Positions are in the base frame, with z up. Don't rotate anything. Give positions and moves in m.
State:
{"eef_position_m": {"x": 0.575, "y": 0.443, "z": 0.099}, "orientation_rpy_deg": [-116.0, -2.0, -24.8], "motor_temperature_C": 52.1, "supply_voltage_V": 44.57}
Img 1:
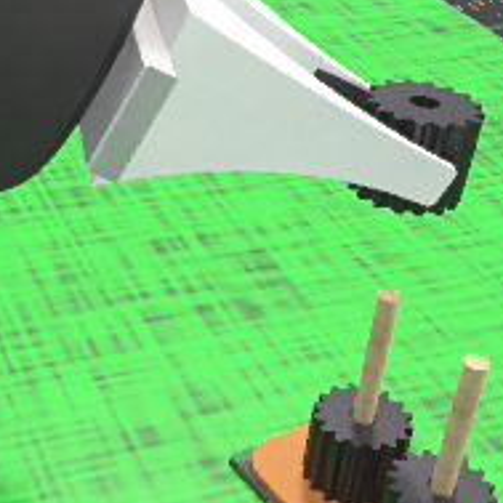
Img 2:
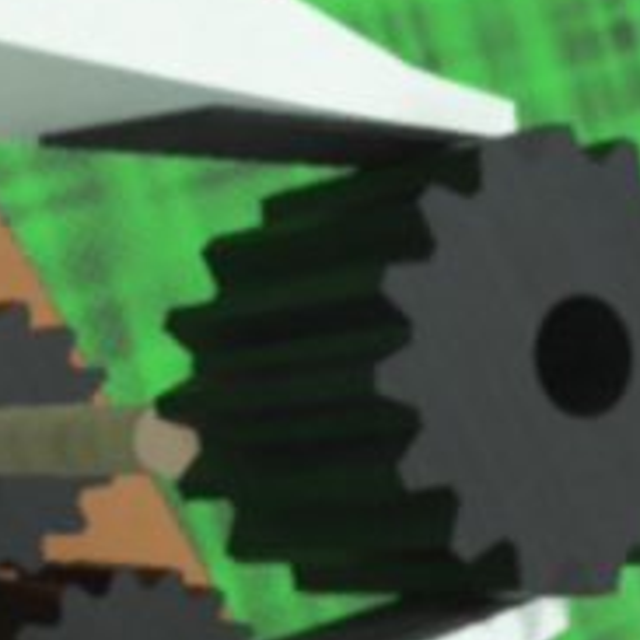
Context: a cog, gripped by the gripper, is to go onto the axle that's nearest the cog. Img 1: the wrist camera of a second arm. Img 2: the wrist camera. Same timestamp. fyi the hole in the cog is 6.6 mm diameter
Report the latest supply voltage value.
44.57 V
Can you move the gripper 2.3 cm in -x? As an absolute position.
{"x": 0.552, "y": 0.443, "z": 0.099}
